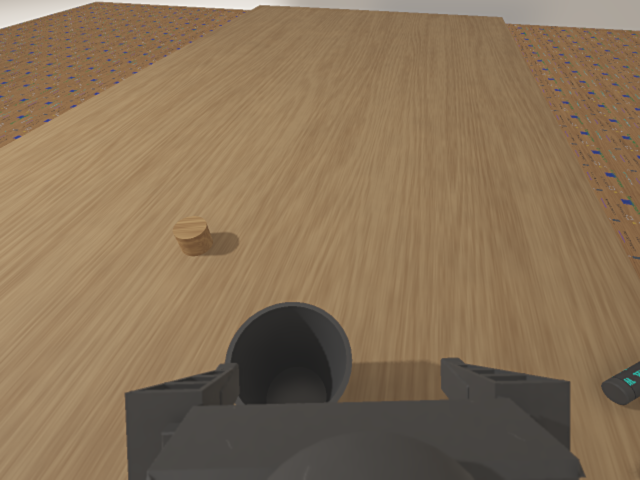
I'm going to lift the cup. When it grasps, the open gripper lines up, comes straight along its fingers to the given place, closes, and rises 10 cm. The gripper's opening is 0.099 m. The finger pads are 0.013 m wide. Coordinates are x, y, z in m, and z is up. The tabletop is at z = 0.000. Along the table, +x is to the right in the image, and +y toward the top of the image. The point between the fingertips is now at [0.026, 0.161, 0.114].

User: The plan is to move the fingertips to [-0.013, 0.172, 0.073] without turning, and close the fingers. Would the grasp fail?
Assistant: No

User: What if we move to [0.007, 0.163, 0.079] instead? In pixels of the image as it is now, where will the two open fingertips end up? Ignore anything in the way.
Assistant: [217, 396] and [389, 392]

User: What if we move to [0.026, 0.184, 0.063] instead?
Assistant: [259, 371] and [409, 367]

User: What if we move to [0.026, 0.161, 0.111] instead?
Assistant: [240, 380] and [439, 375]

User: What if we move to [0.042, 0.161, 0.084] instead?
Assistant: [276, 398] and [452, 393]

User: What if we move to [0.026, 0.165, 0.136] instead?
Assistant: [231, 352] and [451, 346]

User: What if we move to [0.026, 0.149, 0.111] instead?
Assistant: [235, 408] and [445, 402]

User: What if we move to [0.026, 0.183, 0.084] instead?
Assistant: [255, 360] and [417, 356]

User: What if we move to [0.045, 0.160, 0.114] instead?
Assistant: [276, 381] and [478, 376]
